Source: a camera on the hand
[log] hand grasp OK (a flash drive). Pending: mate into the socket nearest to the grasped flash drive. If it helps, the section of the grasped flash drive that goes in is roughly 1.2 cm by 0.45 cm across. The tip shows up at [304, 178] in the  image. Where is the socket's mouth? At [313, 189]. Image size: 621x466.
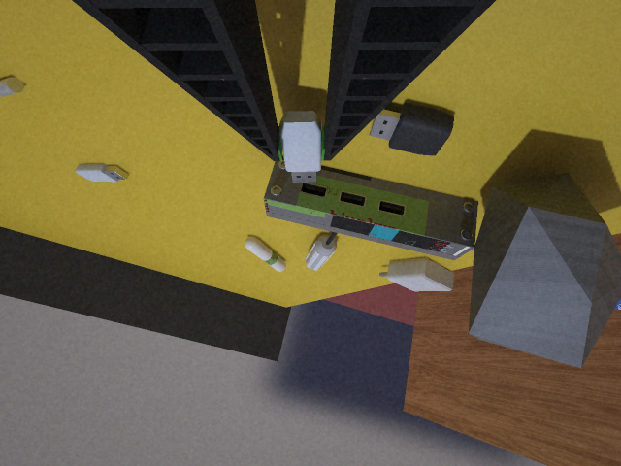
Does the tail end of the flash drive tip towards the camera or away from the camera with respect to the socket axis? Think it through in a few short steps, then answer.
If it were straight, the flash drive would be seen about 28° from end-on
It's seen about 30° from end-on
Its tail end leans 30 - 28 = 2° away from the camera, so its tip points towards the camera
Answer: Away
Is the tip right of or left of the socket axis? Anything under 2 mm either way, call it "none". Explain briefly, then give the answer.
Tip at [304, 178], socket at [313, 189]
Gap along the axis ≈ 11.4 mm
Pushed straight in, it lands at [304, 188]
Its miss has a component of 9.6 px left
Scale that way ≈ 1.9 px/mm
Offset = 9.6 / 1.9 = 5.1 mm
Answer: Left
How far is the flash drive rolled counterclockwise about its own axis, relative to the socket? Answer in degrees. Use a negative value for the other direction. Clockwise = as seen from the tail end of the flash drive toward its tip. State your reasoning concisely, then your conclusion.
Across its tip, its midline runs from [292, 178] to [316, 178]
Matched to the socket, that would run from [292, 176] to [316, 180]
So it's rolled about 14° counterclockwise
Answer: 14
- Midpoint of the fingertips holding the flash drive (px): [301, 150]
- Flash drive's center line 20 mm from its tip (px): [302, 155]
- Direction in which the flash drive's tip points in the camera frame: [0.03, 0.36, 0.93]
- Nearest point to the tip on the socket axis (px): [314, 179]
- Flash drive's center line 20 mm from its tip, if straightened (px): [305, 157]
